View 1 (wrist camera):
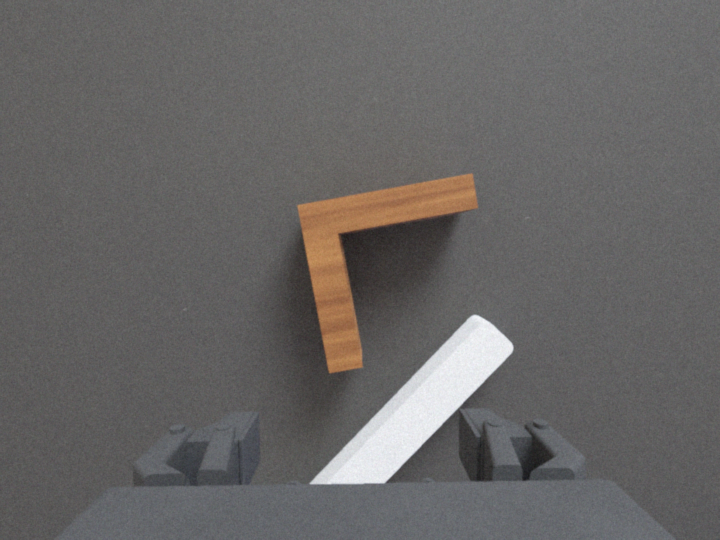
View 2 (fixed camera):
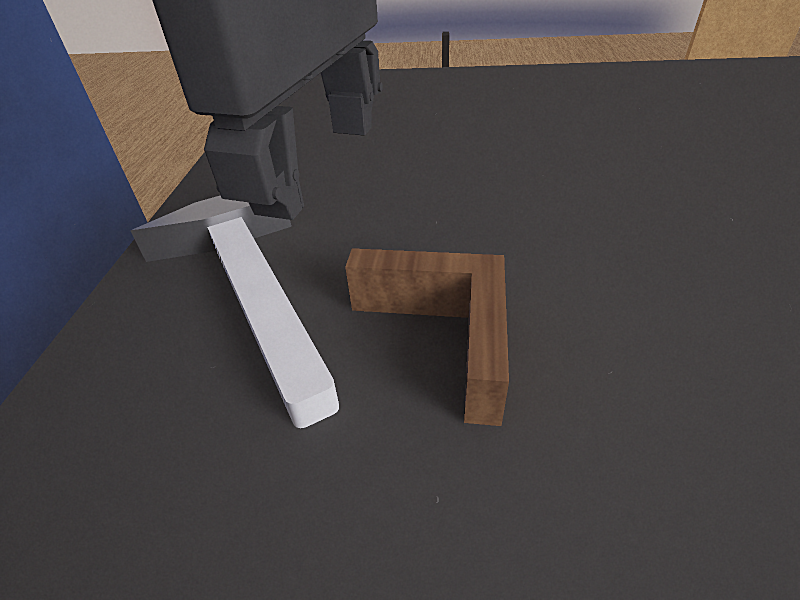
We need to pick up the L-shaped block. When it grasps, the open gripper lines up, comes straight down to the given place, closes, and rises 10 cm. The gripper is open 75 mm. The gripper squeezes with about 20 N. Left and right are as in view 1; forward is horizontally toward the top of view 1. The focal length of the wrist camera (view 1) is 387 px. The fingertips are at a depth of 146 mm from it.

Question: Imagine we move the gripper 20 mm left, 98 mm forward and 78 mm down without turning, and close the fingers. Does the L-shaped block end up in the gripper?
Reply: No

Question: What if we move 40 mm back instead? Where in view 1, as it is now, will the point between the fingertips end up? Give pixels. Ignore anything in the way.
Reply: (359, 536)

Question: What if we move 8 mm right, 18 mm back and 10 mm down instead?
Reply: (378, 465)
